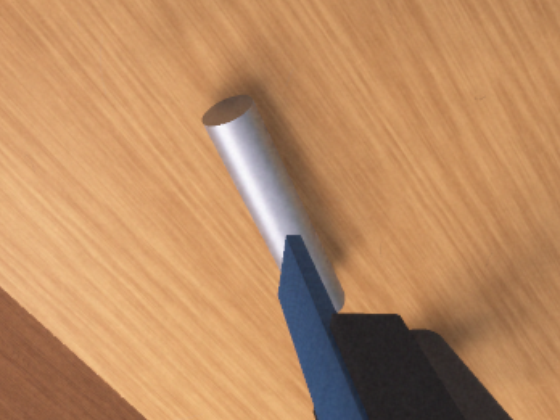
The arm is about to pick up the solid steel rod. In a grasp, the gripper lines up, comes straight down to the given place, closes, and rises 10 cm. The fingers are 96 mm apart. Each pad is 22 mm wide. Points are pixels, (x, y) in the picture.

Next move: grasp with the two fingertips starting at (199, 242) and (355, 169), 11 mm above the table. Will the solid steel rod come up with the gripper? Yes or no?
Yes
